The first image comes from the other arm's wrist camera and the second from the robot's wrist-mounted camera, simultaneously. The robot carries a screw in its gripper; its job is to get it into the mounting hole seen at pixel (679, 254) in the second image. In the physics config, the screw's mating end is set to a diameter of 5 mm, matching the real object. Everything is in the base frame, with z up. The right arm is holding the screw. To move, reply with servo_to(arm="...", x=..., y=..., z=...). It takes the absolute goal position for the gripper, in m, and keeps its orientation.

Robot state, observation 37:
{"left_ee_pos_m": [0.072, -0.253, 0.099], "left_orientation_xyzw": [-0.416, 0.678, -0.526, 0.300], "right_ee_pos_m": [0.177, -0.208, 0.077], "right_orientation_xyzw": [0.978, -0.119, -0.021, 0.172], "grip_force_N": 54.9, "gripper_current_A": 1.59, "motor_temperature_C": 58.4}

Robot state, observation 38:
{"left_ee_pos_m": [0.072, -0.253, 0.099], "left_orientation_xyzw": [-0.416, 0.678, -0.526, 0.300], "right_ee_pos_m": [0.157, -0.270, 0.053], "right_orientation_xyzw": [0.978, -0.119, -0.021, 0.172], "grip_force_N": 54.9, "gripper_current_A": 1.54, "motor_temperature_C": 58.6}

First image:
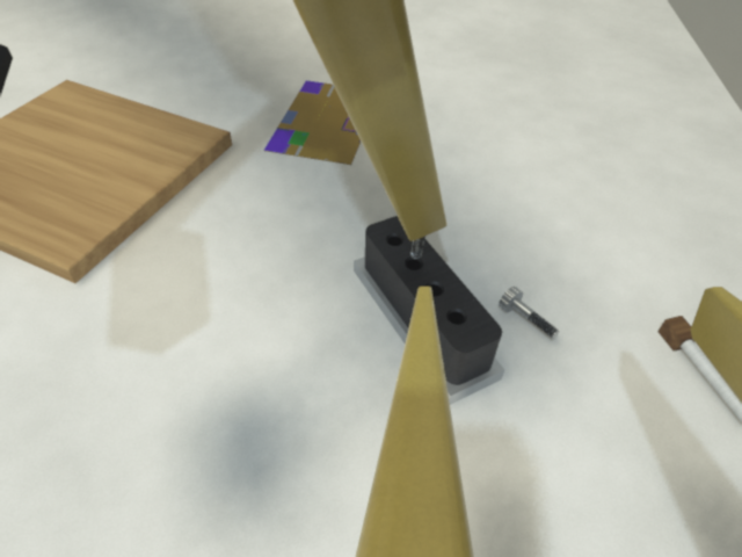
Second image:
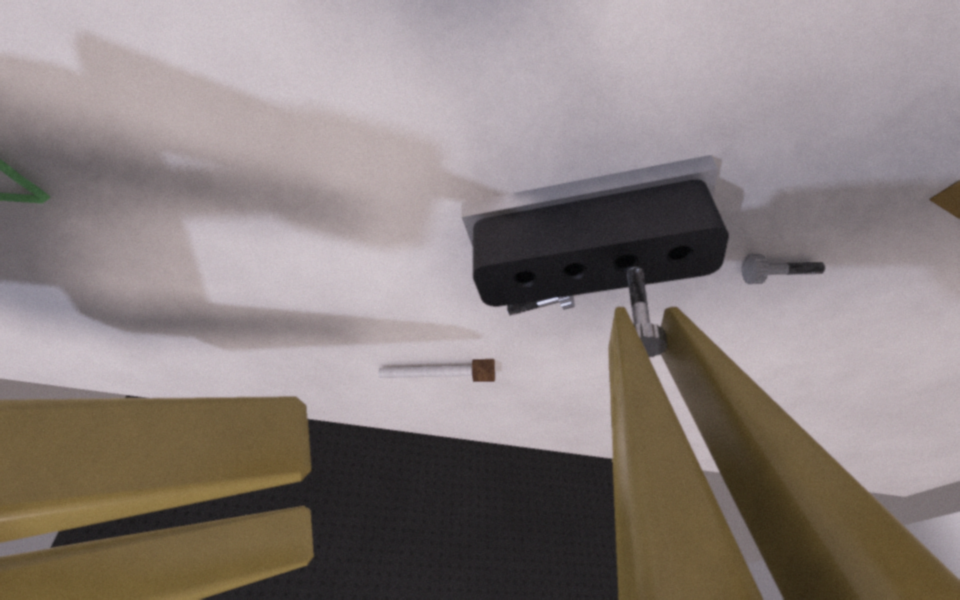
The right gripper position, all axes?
[0.157, -0.270, 0.053]
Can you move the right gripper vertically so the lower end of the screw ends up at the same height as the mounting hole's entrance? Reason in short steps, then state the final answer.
Now at [0.157, -0.270, 0.053]
Move by [0.000, 0.000, -0.002]
x: 0.157 + 0.000 = 0.157
y: -0.270 + 0.000 = -0.270
z: 0.053 - 0.002 = 0.051
=> servo_to(arm="right", x=0.157, y=-0.270, z=0.051)
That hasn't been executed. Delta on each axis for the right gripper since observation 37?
[-0.020, -0.062, -0.024]
